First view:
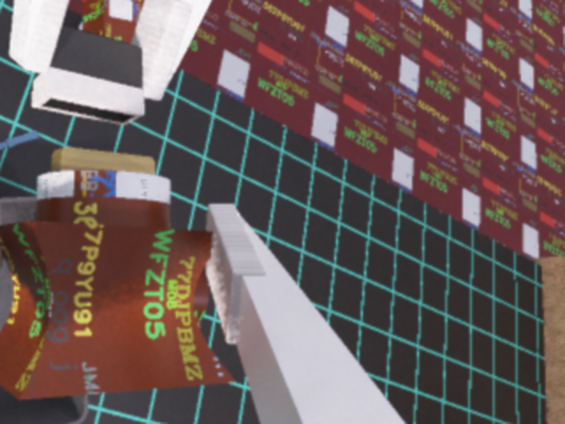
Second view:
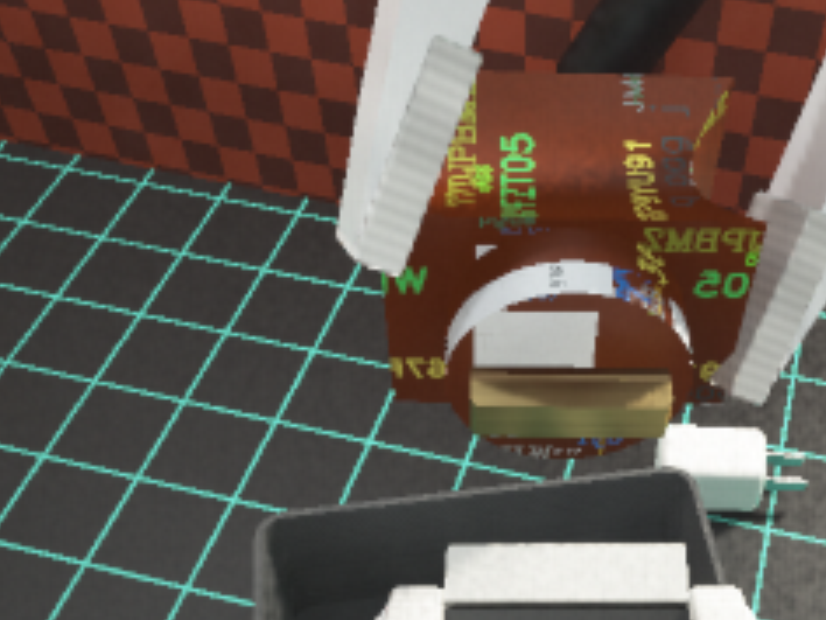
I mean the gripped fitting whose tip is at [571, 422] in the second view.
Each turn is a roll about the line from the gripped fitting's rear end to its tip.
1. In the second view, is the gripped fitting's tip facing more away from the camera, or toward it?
toward
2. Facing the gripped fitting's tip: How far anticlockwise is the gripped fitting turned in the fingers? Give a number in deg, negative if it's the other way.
26
